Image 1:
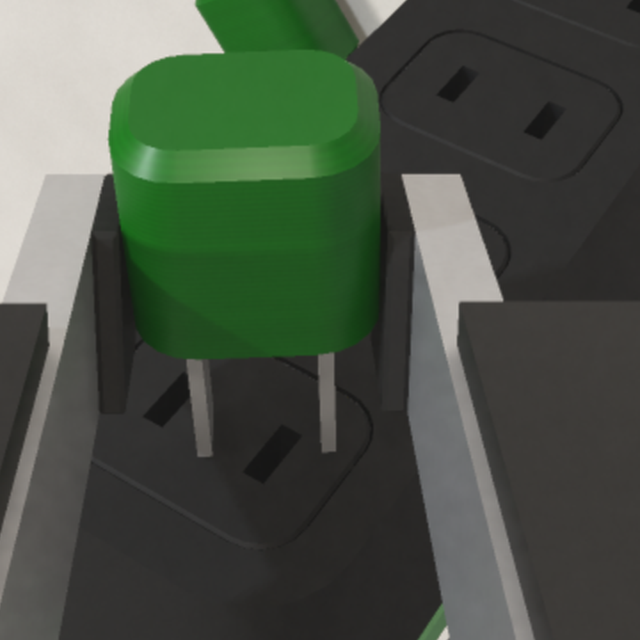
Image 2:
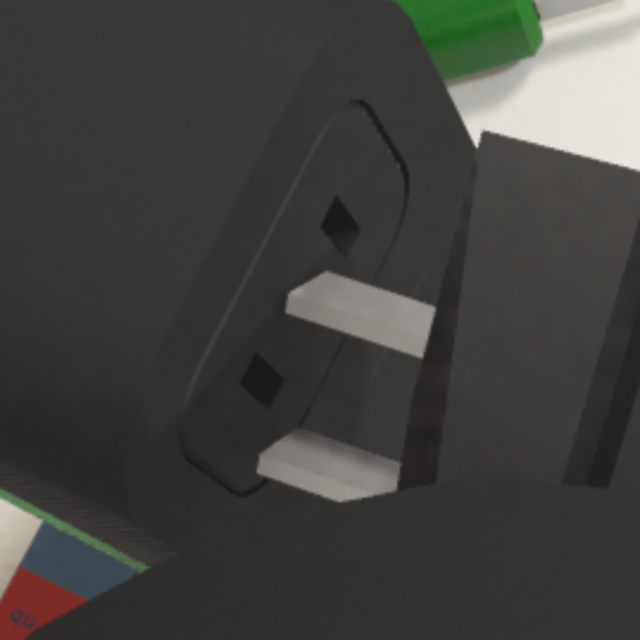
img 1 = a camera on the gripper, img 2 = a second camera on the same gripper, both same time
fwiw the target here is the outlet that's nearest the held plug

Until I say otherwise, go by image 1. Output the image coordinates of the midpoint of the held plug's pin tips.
(267, 432)
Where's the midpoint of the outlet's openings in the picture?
(222, 425)
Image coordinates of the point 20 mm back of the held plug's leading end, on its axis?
(257, 296)
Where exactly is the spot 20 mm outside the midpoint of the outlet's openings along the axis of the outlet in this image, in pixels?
(222, 297)
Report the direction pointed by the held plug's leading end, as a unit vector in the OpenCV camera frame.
[0.04, 0.74, 0.67]
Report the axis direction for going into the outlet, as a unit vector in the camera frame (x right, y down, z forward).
[-0.03, 0.71, 0.70]
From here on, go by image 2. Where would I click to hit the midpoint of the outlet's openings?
(302, 304)
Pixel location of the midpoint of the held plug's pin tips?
(287, 370)
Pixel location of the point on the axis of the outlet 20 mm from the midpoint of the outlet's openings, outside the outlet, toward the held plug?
(546, 409)
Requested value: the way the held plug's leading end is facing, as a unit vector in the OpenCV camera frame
[-0.93, -0.30, 0.21]
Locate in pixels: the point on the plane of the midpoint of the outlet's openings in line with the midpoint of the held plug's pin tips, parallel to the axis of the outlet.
(278, 366)
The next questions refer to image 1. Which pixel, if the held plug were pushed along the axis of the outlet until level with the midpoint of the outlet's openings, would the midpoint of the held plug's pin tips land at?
(266, 437)
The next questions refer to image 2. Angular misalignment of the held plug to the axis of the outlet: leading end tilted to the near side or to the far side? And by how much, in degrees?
1° to the near side
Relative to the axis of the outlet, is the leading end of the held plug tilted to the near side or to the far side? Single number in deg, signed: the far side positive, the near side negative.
-1
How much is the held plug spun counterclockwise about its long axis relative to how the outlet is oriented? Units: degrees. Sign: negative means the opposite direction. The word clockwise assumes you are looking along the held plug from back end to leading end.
+34
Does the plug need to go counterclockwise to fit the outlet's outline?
No
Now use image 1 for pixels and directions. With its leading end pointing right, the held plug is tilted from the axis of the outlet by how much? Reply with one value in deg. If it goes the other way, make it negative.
+4
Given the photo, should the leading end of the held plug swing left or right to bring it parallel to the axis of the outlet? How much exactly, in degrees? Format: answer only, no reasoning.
4° left
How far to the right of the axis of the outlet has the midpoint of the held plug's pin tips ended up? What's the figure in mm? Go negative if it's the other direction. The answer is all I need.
+4.7
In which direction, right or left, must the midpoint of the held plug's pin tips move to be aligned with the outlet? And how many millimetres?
4.7 mm left
